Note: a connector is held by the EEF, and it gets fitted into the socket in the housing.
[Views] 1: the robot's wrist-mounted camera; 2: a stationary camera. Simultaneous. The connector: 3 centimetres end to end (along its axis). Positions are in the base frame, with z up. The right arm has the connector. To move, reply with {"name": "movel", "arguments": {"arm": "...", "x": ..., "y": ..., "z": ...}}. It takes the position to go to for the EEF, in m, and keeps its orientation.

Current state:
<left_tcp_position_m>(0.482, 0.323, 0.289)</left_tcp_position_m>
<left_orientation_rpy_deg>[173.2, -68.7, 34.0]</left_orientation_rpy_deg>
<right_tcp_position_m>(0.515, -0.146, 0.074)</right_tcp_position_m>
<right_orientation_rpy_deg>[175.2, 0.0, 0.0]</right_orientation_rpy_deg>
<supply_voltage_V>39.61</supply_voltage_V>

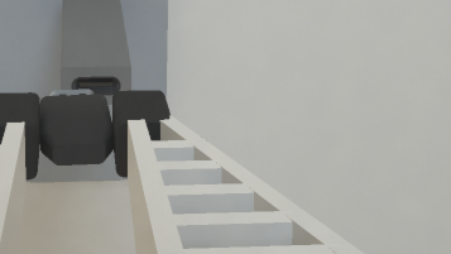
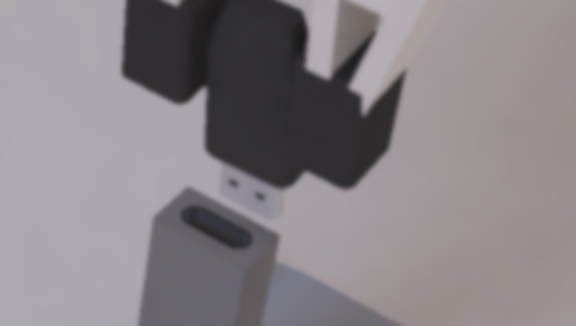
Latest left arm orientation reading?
[173.2, -68.7, 34.0]
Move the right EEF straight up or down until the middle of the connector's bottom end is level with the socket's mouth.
{"name": "movel", "arguments": {"arm": "right", "x": 0.515, "y": -0.146, "z": 0.066}}
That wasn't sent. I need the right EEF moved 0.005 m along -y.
{"name": "movel", "arguments": {"arm": "right", "x": 0.515, "y": -0.151, "z": 0.074}}
